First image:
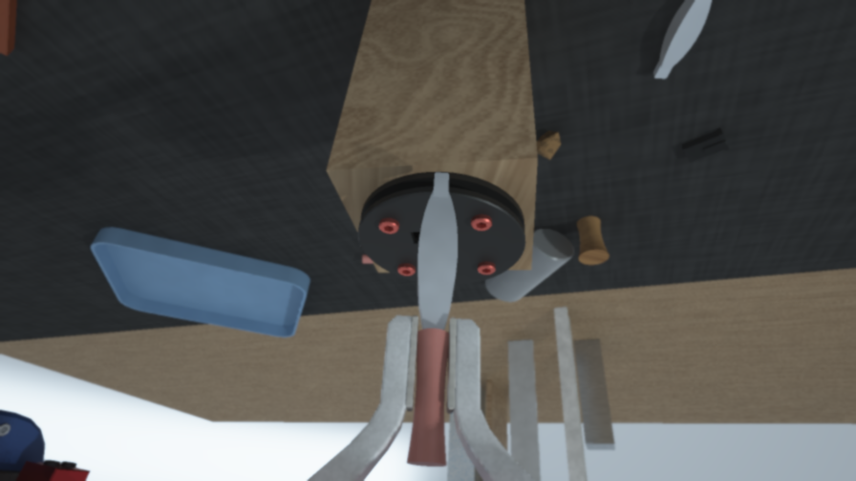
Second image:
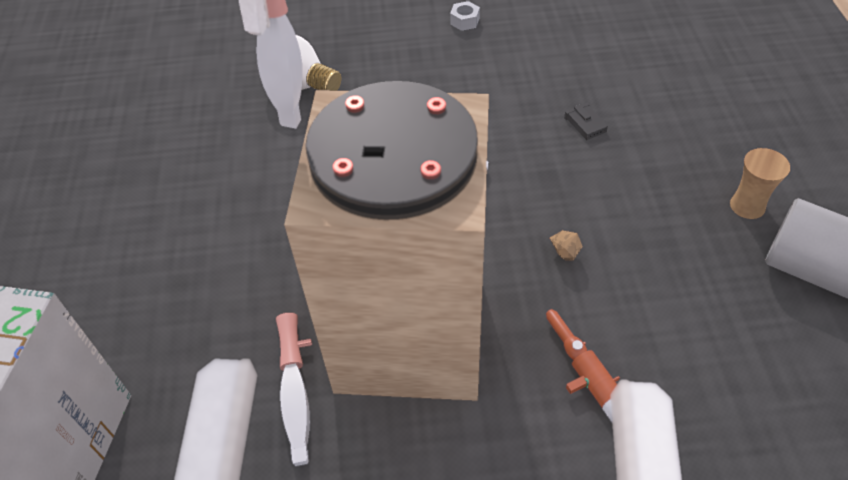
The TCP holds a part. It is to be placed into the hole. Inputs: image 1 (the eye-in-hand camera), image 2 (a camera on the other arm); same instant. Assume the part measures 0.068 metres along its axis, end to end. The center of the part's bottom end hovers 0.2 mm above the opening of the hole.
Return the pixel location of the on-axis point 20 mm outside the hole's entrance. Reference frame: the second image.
(367, 103)
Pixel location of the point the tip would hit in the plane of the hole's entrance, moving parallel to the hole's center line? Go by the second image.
(291, 124)
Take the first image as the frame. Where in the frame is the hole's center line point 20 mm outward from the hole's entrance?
(413, 294)
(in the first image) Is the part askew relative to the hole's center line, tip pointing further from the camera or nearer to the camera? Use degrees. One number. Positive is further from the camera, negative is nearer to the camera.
-2
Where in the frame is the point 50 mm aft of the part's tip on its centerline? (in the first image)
(431, 367)
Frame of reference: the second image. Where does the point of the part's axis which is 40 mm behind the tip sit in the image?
(272, 19)
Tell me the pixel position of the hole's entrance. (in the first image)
(419, 238)
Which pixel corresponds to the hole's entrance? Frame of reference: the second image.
(373, 151)
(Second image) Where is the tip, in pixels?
(290, 123)
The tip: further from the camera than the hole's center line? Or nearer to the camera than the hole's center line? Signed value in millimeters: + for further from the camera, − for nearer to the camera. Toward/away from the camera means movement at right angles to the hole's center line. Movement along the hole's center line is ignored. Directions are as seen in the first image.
-30
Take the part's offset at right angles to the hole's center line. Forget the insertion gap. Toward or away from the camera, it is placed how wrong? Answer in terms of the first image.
Too much toward the camera
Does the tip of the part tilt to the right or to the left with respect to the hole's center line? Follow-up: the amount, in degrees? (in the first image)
left, 1°
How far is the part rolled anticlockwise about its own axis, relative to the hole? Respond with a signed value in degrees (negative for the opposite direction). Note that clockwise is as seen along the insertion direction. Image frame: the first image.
-11
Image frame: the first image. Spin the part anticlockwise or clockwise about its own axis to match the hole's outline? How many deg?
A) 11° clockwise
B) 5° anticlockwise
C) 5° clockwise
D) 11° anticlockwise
D
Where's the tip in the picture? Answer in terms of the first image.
(441, 178)
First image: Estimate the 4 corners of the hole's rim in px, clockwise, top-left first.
(410, 232), (424, 232), (427, 243), (414, 244)
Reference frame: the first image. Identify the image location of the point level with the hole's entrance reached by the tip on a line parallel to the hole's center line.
(441, 177)
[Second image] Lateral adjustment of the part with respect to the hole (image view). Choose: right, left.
Right
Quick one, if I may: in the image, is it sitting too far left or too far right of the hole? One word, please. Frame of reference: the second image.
left
